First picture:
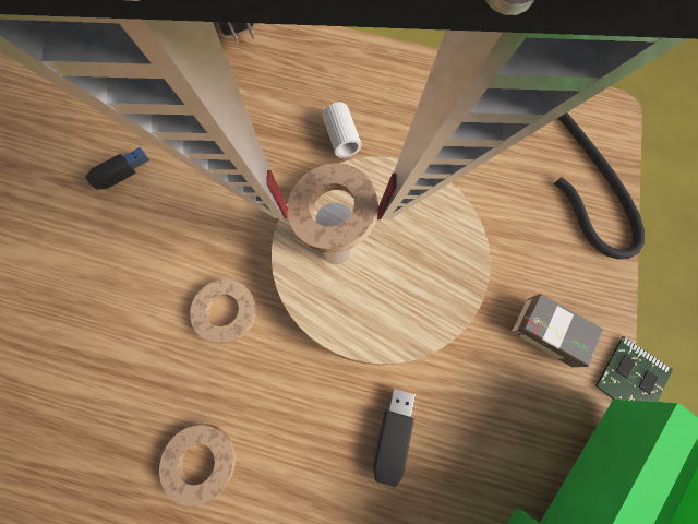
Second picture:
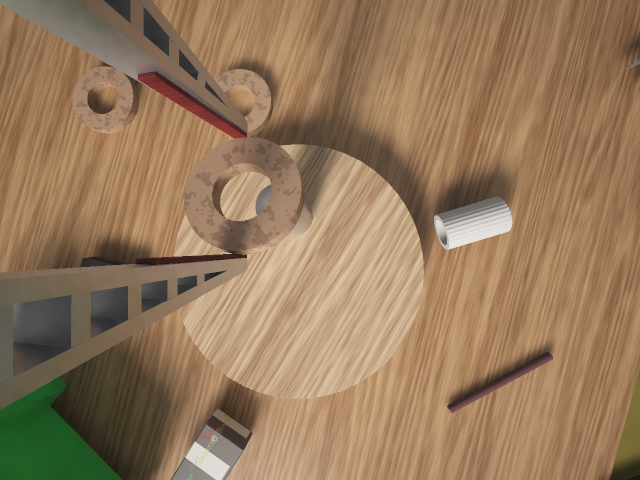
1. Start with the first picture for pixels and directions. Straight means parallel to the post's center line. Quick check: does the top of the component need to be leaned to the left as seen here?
No.
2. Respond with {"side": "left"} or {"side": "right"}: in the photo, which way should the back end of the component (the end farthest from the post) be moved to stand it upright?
{"side": "right"}
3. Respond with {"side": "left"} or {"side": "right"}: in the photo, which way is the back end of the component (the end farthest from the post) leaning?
{"side": "left"}
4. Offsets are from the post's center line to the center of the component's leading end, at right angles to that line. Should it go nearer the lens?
No
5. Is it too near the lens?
Yes
